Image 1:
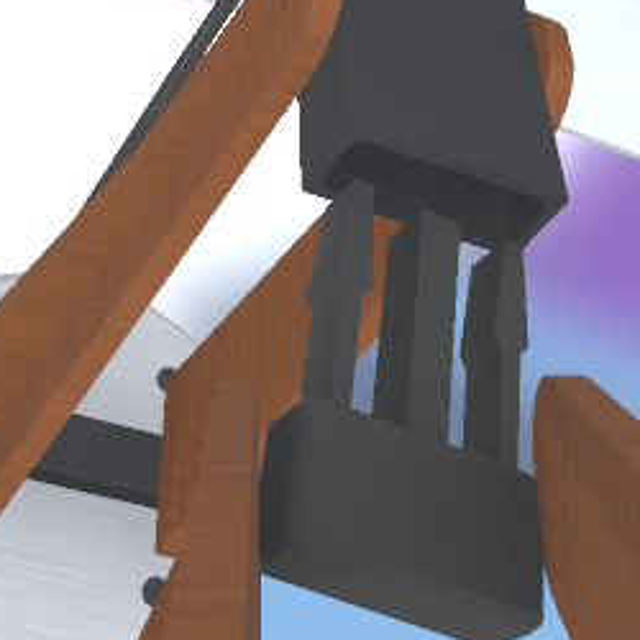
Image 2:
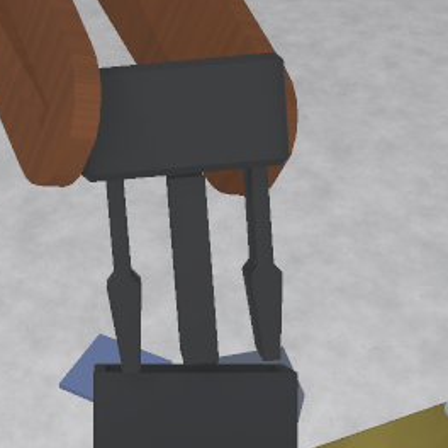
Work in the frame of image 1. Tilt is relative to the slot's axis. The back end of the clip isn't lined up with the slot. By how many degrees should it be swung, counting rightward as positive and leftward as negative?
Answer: +10°

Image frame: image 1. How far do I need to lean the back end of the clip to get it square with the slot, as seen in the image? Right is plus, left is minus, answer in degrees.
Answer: 10°

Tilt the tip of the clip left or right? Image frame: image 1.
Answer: Left

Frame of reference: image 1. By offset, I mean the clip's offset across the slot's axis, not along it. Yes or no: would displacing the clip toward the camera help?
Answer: Yes

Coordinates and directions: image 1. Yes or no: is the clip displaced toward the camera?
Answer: No

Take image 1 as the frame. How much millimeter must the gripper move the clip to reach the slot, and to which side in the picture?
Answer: 2 mm to the right

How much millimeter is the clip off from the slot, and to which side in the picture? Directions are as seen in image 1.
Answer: 2 mm to the left

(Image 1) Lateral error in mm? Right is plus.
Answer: -2 mm

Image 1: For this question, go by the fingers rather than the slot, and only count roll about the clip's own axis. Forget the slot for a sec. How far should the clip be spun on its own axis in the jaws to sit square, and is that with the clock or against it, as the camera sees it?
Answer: 27 degrees against the clock

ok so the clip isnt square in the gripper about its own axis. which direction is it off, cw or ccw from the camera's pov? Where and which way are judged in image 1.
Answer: cw

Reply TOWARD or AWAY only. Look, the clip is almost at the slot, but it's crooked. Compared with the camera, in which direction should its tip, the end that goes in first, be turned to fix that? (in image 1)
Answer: AWAY
